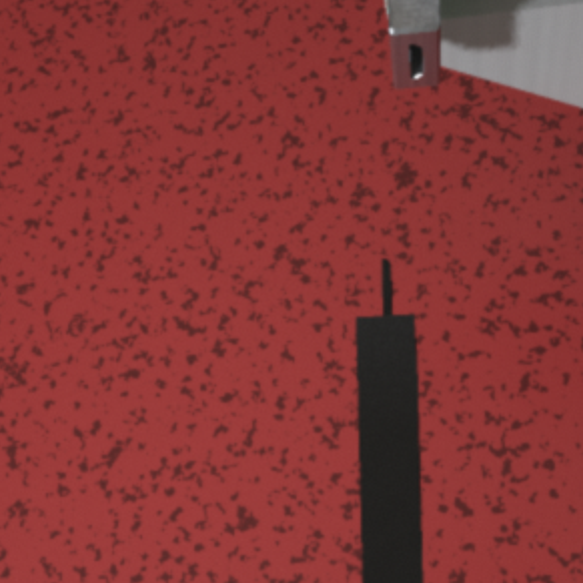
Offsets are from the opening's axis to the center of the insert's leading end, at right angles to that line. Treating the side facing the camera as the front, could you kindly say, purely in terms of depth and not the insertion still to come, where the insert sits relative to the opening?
Behind it
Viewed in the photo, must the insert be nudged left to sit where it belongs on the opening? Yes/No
No
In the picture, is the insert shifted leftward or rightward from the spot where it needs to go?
It's shifted leftward.
